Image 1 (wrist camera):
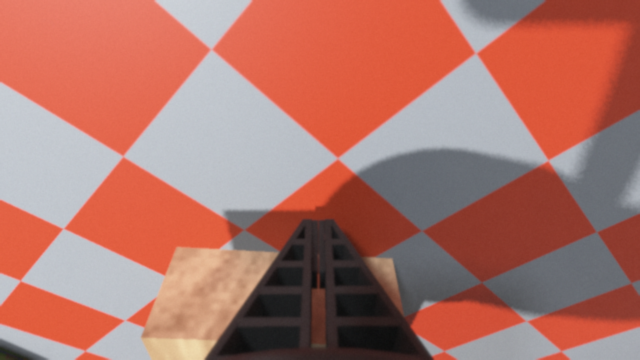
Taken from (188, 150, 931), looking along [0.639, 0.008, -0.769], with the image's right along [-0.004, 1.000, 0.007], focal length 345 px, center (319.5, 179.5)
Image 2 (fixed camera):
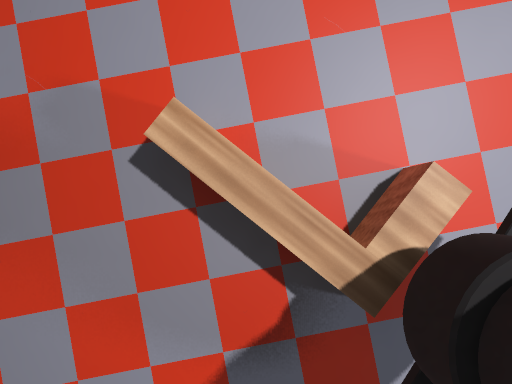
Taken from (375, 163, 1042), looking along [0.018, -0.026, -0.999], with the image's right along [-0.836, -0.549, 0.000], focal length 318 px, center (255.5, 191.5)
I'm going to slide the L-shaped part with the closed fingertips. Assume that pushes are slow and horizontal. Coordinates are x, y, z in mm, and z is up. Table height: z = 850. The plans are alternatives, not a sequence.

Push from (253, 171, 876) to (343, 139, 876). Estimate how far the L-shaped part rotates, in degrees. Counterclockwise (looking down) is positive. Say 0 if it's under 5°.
9

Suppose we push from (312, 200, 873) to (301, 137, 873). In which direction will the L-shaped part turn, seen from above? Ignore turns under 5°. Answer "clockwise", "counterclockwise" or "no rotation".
counterclockwise

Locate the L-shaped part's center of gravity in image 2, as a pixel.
(307, 209)
